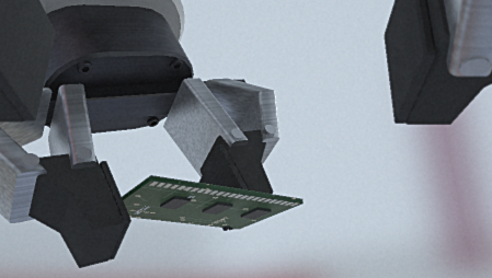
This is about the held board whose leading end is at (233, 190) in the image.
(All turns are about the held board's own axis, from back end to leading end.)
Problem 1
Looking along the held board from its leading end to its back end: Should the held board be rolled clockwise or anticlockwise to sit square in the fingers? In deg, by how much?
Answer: 18° anticlockwise
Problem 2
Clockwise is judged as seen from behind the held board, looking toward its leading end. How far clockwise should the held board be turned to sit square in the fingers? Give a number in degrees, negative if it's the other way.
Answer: 18
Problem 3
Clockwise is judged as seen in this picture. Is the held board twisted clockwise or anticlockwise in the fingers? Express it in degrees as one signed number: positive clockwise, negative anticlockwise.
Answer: 18
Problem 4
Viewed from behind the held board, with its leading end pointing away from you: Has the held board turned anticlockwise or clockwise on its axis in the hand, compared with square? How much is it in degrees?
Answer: 18° anticlockwise
